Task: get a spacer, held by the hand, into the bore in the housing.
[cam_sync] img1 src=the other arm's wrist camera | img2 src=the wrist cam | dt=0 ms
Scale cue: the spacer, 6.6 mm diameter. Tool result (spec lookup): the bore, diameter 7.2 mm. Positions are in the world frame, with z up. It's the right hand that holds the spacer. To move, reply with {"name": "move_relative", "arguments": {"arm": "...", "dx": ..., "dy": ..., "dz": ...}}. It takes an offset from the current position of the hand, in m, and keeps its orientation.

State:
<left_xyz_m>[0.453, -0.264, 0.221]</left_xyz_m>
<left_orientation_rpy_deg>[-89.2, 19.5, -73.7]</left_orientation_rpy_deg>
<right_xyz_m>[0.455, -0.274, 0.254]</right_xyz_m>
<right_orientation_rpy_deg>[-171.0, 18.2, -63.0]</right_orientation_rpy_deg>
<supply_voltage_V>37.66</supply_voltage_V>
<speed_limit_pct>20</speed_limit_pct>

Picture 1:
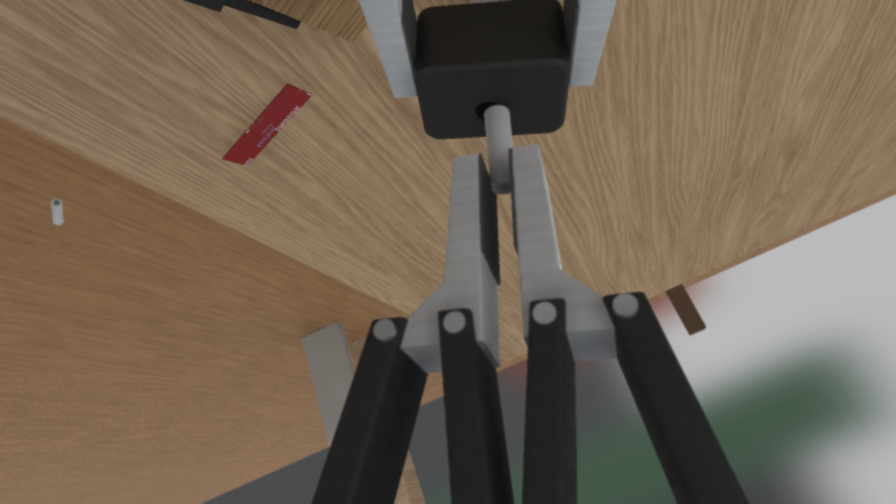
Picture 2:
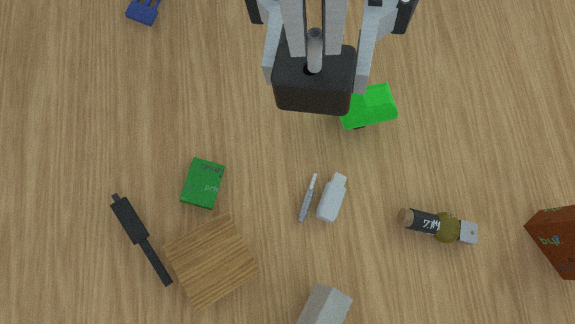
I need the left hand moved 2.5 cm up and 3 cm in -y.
{"name": "move_relative", "arguments": {"arm": "left", "dx": 0.000, "dy": -0.030, "dz": 0.025}}
